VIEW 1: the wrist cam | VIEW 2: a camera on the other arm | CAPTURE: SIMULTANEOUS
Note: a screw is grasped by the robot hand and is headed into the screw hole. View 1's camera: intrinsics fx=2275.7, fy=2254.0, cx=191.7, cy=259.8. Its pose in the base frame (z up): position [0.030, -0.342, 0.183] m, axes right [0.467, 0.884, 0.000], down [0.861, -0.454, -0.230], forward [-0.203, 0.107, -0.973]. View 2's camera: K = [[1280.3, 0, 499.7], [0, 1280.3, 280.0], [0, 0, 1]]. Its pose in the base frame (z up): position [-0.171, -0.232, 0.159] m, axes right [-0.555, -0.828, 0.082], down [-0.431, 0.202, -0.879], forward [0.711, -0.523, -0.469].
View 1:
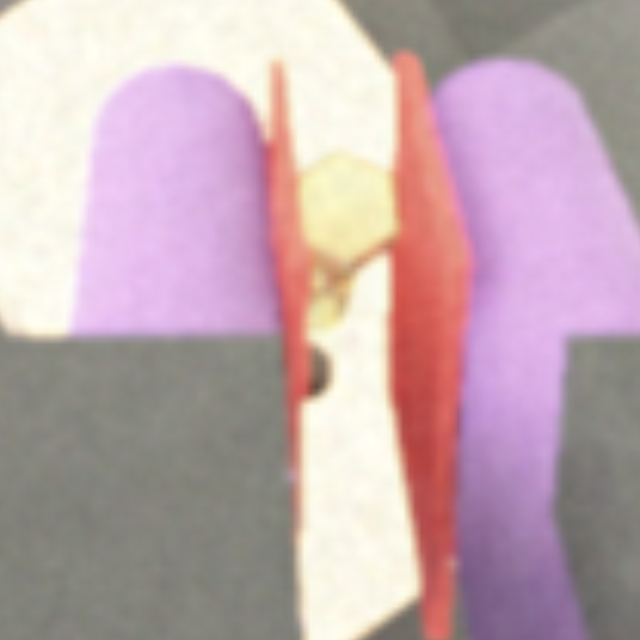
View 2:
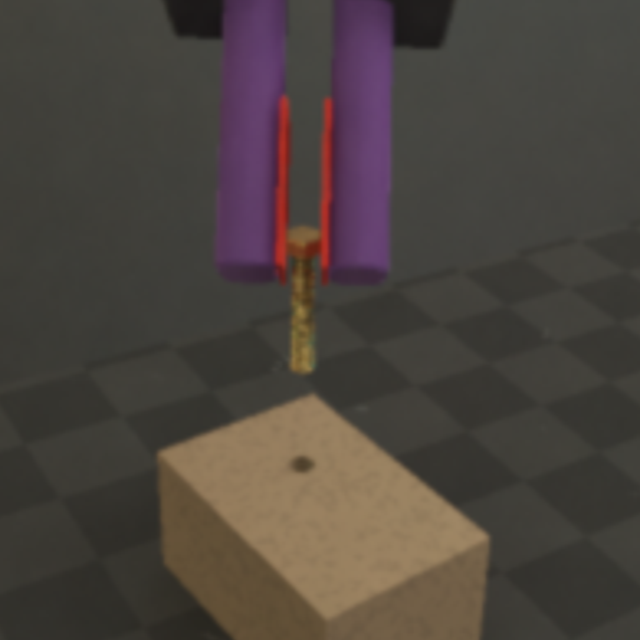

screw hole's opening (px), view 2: [301, 464]
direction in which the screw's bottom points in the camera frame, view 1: [0.00, 0.23, 0.97]
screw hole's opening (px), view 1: [303, 370]
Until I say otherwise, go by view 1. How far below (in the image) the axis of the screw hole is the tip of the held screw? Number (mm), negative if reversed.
-0.3
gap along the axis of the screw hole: 21.8 mm
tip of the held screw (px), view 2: [302, 367]
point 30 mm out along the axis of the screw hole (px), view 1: [325, 285]
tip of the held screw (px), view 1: [318, 307]
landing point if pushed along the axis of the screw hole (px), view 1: [302, 366]
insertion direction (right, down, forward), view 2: [-0.08, 0.88, 0.47]
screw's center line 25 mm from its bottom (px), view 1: [342, 214]
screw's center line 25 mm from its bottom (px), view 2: [303, 242]
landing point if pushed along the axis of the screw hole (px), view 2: [301, 465]
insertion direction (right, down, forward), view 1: [0.00, 0.23, 0.97]
